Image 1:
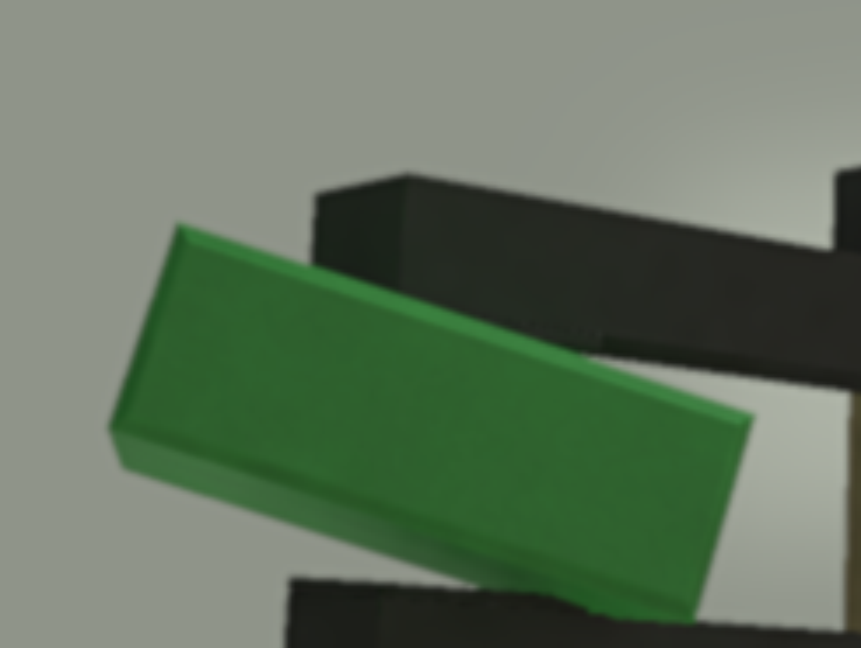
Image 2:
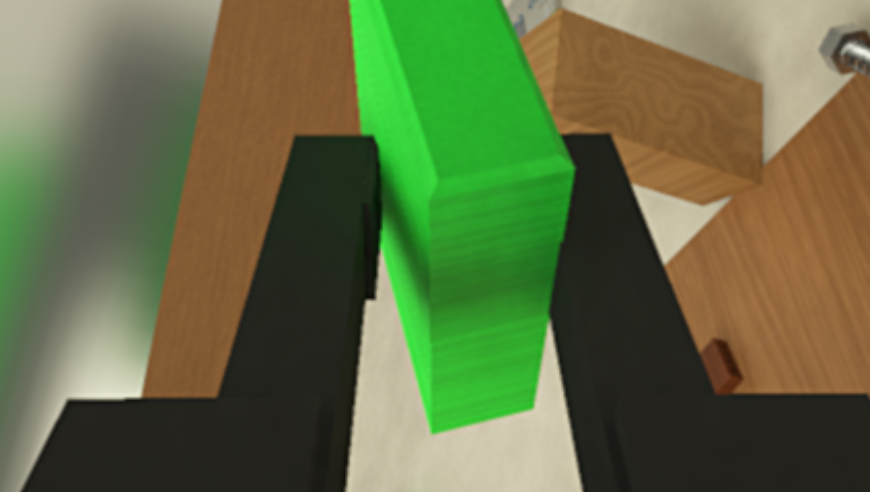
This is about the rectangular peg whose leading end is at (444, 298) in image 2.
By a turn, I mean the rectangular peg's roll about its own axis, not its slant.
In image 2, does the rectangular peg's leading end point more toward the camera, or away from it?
Away
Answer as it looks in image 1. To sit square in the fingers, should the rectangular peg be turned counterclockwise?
Yes
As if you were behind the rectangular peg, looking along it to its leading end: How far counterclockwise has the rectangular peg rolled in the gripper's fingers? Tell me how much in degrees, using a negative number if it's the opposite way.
14
